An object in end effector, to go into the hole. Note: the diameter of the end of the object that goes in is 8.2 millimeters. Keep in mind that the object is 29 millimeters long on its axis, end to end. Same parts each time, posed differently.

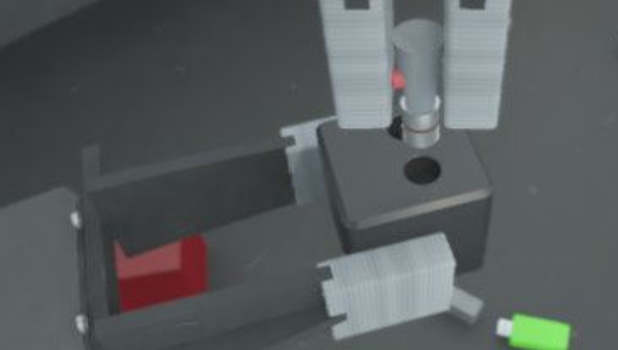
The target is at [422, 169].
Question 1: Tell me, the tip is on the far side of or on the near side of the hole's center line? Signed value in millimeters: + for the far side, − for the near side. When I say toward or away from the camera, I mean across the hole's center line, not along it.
-4.8
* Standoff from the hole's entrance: 18.2 mm

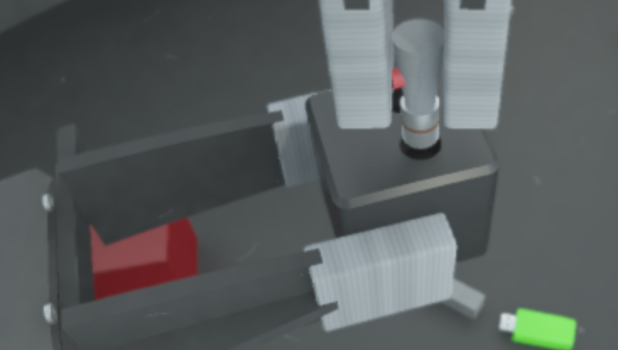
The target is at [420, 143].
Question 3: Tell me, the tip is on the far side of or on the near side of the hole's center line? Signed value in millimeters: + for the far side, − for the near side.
0.0
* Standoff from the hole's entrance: 2.8 mm

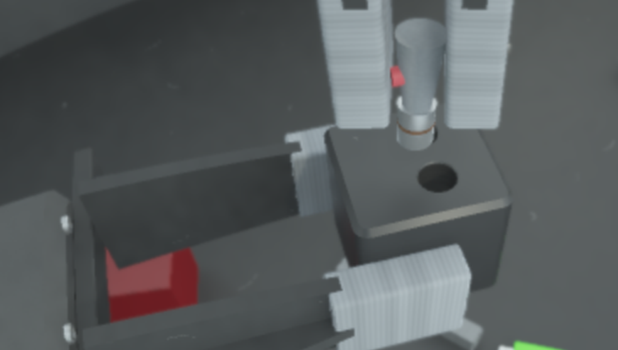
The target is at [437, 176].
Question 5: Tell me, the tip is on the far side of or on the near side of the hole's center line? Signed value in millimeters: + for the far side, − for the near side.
1.0
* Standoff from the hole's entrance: 11.7 mm

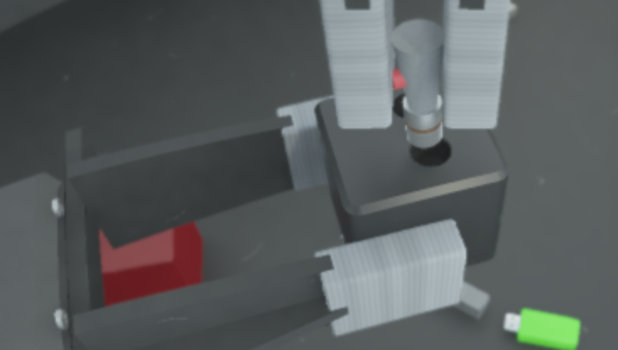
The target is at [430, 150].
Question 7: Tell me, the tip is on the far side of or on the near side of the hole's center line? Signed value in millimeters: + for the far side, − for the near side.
0.9
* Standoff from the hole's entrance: 4.4 mm

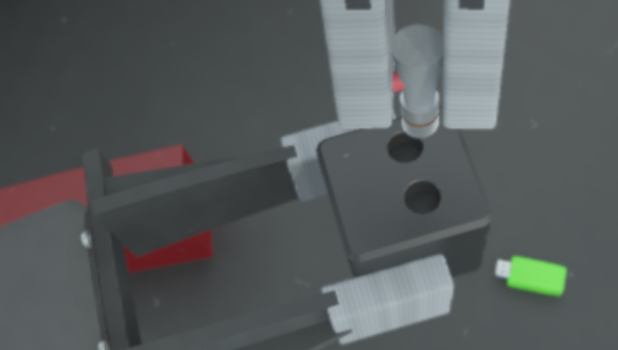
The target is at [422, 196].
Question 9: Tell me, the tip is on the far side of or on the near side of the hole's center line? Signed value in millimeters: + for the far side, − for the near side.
7.1
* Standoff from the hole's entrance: 24.6 mm

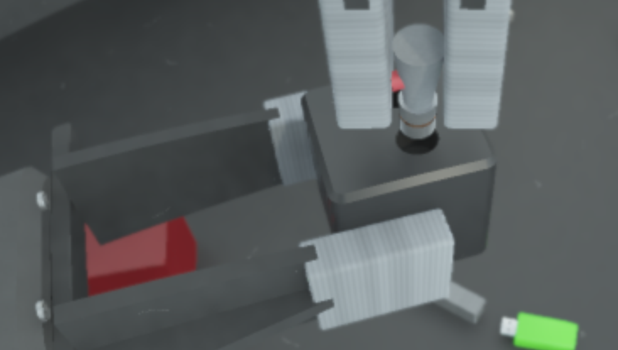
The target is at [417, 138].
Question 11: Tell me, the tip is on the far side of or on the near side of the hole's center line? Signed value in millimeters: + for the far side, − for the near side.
3.5
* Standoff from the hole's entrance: 1.0 mm

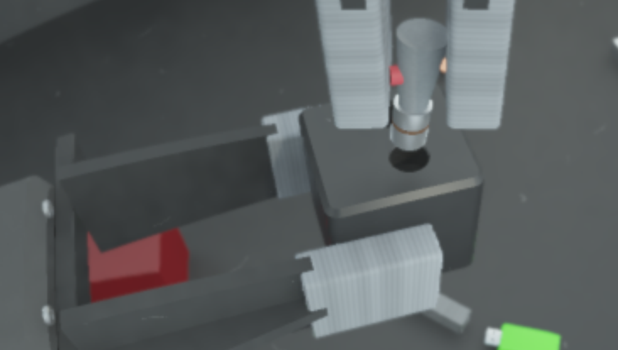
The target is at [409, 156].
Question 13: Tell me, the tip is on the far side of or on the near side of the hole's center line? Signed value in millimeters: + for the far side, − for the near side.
-2.9
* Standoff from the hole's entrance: 9.6 mm

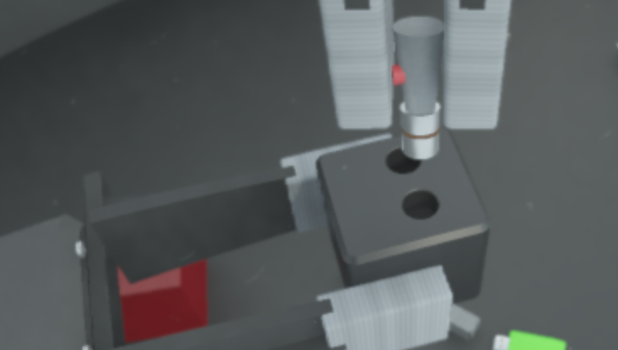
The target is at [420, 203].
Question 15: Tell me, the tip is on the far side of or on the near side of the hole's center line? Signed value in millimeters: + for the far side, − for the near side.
-4.2
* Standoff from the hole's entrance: 26.2 mm
